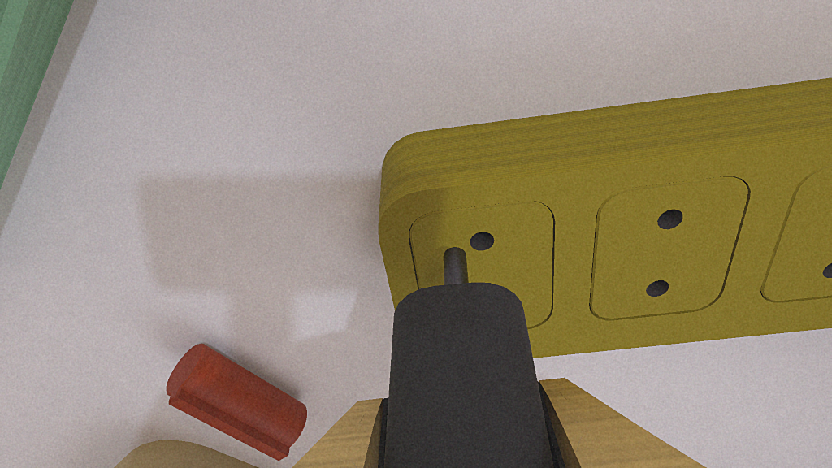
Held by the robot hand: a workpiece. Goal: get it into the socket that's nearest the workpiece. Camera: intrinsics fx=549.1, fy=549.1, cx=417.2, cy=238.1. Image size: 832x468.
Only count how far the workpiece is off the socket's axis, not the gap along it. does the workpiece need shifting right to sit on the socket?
yes

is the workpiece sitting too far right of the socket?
no

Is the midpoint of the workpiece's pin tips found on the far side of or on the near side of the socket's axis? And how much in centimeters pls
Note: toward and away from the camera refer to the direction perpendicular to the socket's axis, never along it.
0.32 cm to the near side

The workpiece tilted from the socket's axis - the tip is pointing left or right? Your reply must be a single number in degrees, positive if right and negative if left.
2

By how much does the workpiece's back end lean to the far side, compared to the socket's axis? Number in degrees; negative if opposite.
0

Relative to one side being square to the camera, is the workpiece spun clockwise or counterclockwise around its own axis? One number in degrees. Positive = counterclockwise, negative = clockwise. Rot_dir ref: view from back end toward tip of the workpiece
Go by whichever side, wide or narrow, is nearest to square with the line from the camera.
2

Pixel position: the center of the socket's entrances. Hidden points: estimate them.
(484, 275)

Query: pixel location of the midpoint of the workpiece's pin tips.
(459, 290)

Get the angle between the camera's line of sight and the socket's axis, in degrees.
43

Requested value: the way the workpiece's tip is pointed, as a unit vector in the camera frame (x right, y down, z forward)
[0.01, -0.62, 0.79]

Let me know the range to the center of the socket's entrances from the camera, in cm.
11.9 cm

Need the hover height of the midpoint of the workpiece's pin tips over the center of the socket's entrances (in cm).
0.66

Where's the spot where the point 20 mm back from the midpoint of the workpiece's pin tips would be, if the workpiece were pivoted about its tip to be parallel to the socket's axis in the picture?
(467, 369)

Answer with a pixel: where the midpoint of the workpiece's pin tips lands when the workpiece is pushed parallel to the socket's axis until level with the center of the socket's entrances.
(456, 268)
